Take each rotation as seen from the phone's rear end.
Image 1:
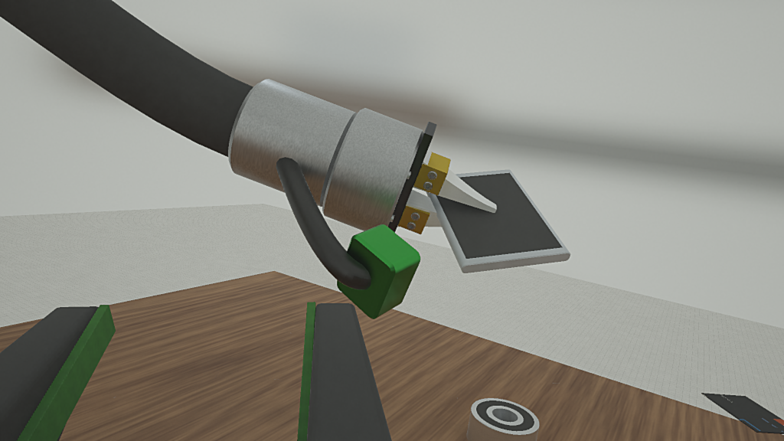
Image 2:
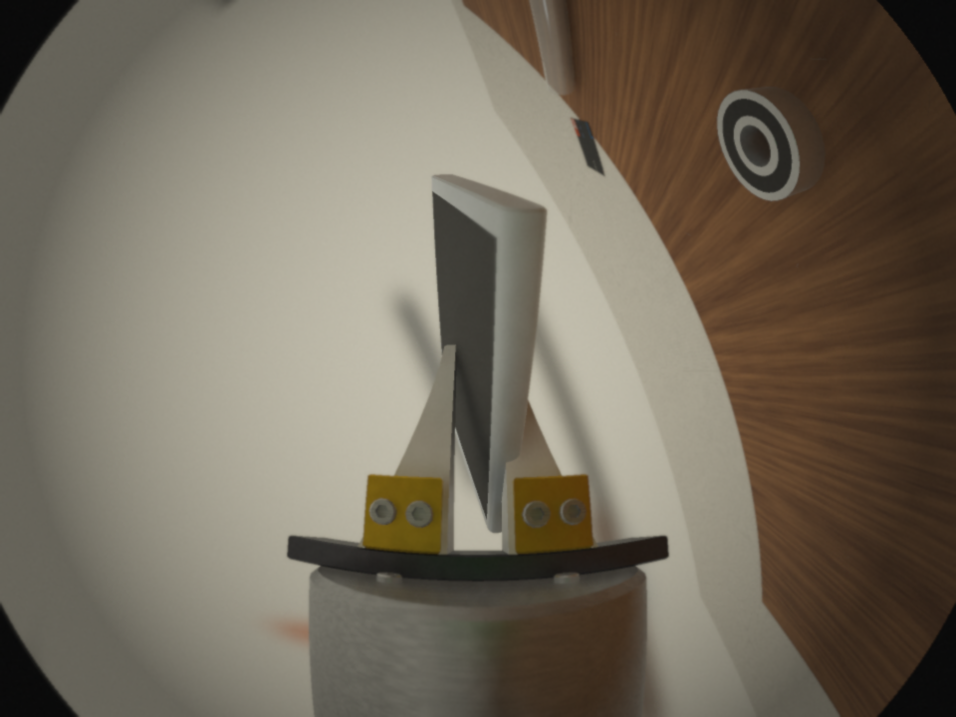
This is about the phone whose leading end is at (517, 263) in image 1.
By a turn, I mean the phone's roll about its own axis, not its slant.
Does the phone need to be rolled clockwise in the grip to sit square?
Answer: No
